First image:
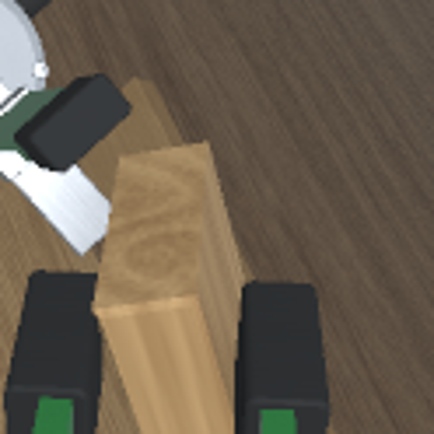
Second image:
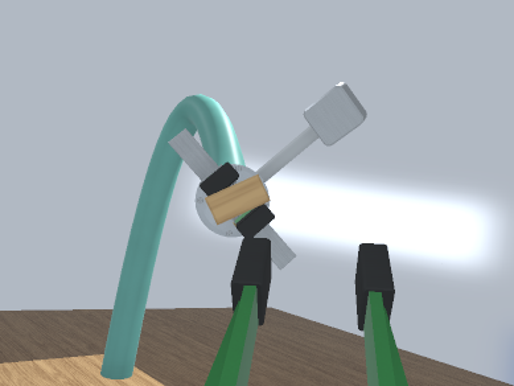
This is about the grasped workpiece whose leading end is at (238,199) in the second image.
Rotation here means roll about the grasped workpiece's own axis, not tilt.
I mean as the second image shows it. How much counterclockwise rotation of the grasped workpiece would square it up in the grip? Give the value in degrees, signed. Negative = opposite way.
15.7

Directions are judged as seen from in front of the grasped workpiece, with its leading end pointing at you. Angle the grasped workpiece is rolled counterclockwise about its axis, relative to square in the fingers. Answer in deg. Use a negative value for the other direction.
-15.7

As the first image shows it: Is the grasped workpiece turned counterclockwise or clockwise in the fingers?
counterclockwise

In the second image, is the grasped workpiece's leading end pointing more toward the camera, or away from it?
toward
